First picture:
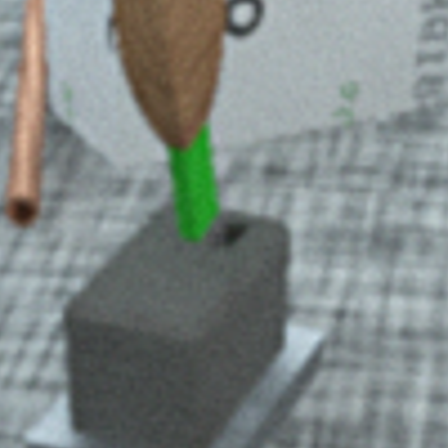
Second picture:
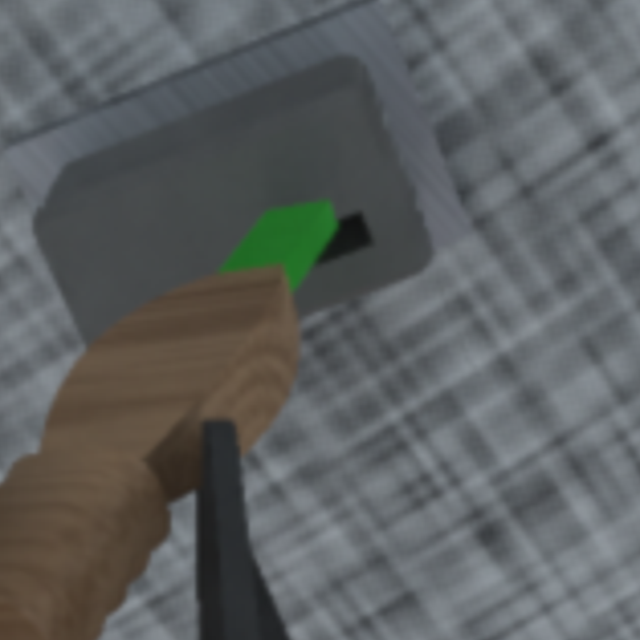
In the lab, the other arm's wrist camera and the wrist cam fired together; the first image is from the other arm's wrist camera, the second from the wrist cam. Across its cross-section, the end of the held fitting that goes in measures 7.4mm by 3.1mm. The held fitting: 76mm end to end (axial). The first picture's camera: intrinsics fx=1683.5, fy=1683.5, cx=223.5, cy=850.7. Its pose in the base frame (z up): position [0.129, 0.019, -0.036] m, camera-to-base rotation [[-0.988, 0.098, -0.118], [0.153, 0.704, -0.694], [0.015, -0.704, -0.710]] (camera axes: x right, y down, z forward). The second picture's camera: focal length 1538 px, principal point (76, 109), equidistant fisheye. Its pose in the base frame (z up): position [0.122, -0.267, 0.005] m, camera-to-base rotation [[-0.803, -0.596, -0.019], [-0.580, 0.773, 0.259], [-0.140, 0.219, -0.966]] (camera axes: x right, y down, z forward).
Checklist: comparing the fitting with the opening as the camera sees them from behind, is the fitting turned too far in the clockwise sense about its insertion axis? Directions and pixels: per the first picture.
Yes

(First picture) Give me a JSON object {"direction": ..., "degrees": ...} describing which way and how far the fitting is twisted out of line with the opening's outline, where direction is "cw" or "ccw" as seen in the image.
{"direction": "cw", "degrees": 5.9}

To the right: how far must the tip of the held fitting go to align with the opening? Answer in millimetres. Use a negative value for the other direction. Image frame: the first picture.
4.5

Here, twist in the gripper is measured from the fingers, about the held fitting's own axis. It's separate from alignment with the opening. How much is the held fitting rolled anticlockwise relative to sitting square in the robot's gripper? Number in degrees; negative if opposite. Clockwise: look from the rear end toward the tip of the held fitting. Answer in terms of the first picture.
20.6

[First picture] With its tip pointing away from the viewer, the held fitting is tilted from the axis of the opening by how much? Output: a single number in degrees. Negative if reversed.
17.3

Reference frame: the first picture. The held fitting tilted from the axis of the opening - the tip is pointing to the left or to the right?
Right

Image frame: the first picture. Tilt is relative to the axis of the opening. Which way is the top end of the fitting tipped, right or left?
It's tipped left.
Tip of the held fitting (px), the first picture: (199, 224)
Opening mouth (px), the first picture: (228, 234)
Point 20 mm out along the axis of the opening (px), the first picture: (231, 102)
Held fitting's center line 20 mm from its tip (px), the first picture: (184, 115)
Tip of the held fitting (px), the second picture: (302, 217)
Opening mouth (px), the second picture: (332, 241)
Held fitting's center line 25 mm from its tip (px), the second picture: (225, 321)
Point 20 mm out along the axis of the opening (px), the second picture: (336, 303)
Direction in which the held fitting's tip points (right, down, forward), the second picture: [0.41, -0.33, 0.85]
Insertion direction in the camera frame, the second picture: [0.14, -0.22, 0.97]
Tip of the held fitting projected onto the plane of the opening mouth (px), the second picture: (302, 213)
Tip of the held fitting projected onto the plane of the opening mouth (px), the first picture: (199, 234)
